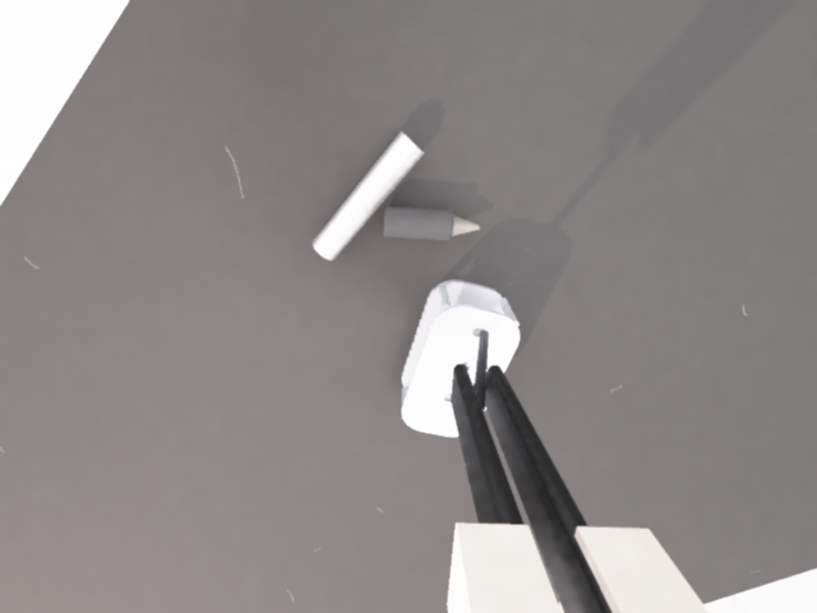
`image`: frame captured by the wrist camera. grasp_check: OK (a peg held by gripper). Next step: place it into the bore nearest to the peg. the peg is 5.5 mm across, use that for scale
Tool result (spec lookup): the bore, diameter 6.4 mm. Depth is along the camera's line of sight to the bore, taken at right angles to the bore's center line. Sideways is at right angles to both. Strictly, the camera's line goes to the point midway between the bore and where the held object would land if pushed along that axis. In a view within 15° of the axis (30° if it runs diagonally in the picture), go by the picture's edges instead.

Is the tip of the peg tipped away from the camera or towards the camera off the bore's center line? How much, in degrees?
Away, 8.6°
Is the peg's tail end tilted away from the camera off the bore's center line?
No
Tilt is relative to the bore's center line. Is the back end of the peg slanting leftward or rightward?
It slants leftward.
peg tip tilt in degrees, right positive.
10.9
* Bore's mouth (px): [478, 332]
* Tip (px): [484, 334]
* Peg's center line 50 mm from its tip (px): [479, 385]
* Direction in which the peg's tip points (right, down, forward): [0.24, -0.41, 0.88]
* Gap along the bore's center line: 1.9 mm
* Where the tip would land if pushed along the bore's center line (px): [483, 332]
